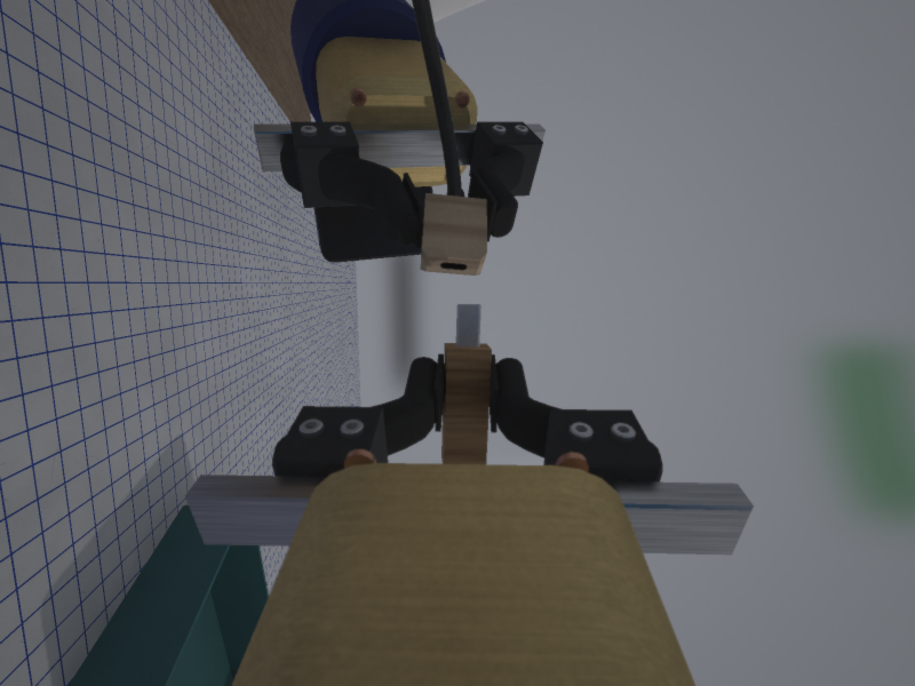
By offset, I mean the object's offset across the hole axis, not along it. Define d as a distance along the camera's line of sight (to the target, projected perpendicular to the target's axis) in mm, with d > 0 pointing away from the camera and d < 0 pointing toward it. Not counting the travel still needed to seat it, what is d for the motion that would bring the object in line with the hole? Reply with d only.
-3.3
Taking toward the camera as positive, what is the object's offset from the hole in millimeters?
-3.3 mm
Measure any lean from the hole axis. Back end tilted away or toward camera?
away
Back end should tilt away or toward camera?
toward
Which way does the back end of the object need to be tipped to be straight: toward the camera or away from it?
The back end needs to be tipped toward the camera.
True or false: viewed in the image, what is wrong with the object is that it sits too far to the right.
True
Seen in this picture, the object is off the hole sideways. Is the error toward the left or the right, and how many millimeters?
Toward the right, 4.2 mm
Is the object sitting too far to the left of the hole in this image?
No
